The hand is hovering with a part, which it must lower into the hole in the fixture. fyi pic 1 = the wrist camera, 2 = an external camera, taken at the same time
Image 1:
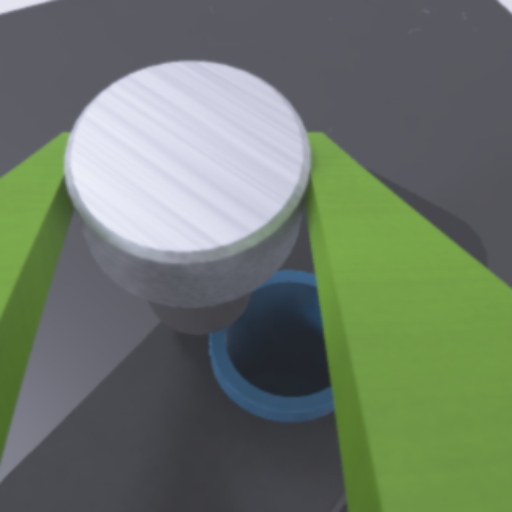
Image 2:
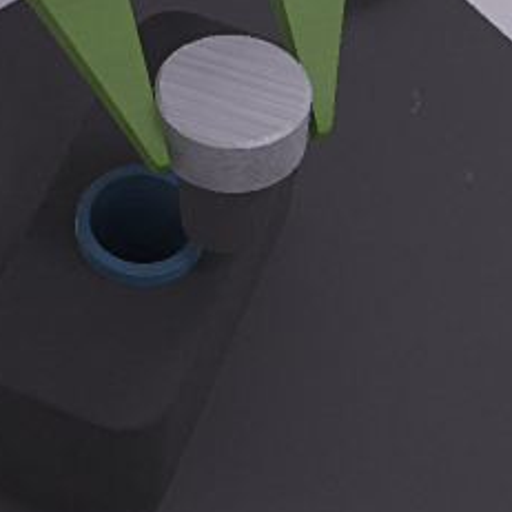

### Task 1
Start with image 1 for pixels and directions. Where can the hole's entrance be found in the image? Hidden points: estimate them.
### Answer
(291, 337)

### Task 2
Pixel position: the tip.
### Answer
(198, 285)

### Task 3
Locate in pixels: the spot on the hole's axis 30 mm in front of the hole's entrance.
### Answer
(306, 233)

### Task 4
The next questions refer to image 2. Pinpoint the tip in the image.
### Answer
(224, 219)

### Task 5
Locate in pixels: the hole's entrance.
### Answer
(141, 218)

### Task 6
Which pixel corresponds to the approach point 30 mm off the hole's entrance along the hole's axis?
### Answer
(148, 136)

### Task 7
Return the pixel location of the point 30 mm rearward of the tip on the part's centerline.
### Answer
(230, 121)

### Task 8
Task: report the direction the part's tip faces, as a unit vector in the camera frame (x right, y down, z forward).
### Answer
[0.04, 0.69, 0.72]

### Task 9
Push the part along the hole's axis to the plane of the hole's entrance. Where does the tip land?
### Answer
(222, 232)

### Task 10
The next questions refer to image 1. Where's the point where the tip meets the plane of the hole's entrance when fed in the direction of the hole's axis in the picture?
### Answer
(200, 301)

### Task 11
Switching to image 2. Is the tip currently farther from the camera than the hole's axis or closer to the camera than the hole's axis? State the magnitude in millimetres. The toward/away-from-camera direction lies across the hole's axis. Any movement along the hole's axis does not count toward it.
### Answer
closer, 0.8 mm

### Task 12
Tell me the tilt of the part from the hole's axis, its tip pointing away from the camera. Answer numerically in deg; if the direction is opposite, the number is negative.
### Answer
-7
